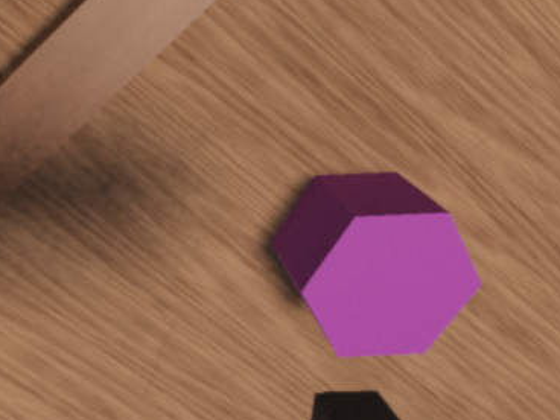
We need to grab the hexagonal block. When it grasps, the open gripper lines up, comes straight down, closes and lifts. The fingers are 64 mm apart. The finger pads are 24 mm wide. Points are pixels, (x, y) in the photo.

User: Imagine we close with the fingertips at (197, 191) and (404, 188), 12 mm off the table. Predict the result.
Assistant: A finger hits the hexagonal block on the way in.
